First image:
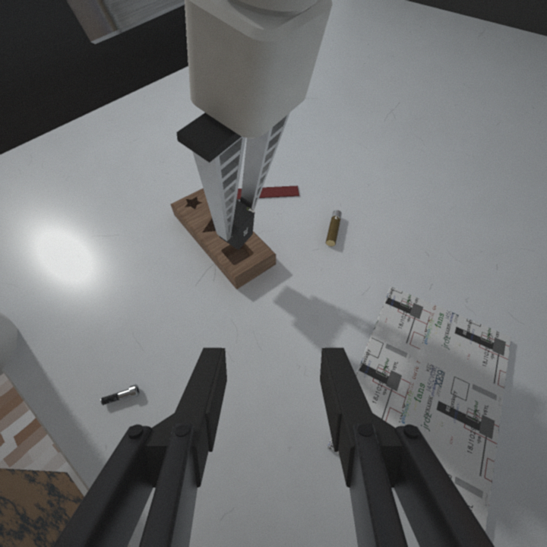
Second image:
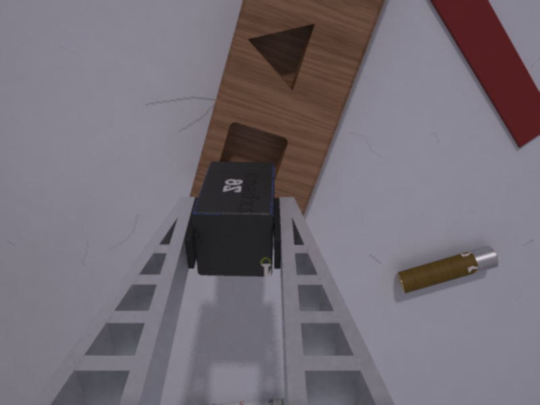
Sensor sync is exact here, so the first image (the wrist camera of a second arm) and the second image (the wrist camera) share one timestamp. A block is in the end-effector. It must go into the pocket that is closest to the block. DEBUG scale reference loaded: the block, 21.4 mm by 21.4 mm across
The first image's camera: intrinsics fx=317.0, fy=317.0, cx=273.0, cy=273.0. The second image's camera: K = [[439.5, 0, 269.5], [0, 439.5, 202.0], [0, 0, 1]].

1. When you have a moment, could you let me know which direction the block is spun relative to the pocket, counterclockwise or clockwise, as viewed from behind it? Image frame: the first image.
Counterclockwise

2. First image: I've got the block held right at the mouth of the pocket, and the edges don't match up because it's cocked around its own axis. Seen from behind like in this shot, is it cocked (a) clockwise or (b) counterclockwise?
b

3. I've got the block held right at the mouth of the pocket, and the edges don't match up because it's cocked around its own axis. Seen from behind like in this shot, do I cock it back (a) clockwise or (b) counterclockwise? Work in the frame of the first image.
a

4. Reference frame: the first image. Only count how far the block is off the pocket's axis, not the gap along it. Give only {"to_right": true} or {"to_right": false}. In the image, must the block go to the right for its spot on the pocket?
{"to_right": false}

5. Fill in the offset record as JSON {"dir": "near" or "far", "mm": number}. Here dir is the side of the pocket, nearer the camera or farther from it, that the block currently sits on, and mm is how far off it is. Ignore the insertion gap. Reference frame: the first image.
{"dir": "near", "mm": 4.0}

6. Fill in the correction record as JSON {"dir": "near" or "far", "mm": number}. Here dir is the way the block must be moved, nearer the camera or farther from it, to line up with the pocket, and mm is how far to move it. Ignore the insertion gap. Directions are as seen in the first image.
{"dir": "far", "mm": 4.0}

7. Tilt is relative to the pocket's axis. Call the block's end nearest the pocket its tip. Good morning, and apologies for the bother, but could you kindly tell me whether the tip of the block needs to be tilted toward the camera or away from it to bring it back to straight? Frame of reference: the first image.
Toward

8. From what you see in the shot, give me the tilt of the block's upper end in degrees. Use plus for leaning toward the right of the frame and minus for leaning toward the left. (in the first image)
5.0°
